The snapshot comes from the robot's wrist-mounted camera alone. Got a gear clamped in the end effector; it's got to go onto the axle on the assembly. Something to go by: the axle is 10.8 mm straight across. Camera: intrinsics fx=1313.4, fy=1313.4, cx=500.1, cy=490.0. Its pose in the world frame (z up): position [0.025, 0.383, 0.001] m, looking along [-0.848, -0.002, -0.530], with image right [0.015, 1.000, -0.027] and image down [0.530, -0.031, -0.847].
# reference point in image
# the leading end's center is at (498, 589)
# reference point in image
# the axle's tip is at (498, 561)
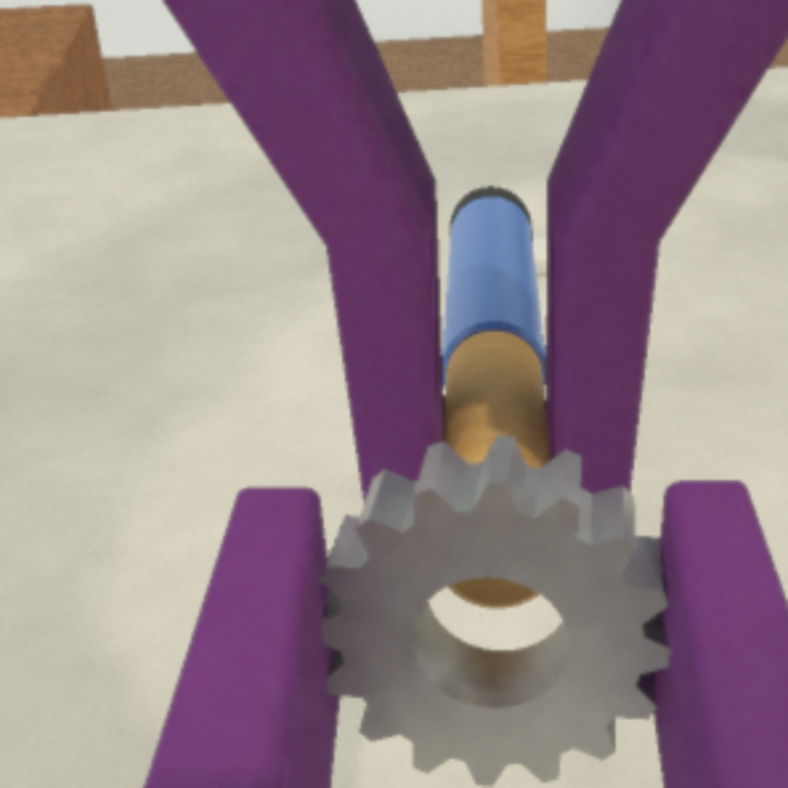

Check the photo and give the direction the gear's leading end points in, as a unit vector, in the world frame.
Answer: [-0.99, 0.09, -0.08]

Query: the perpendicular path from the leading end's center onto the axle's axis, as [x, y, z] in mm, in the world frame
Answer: [-0.1, 0.0, 1.5]

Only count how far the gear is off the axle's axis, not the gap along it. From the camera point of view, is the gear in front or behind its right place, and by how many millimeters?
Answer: Behind, 1.5 mm

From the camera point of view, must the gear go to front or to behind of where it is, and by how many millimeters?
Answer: To front, 1.5 mm

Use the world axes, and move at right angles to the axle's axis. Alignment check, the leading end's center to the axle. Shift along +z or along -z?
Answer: +z

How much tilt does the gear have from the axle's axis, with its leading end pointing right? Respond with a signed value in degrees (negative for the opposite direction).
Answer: 5.0

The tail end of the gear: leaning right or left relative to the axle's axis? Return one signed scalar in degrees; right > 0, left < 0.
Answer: -5.0

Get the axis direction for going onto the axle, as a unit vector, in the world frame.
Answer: [-1.00, 0.00, -0.08]
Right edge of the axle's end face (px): (550, 560)
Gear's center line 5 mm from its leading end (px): (493, 622)
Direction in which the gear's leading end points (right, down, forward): [0.08, -0.46, 0.88]
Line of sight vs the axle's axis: 30.8 deg
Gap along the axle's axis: 2.1 mm
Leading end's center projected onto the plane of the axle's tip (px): (498, 576)
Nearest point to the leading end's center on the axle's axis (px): (498, 574)
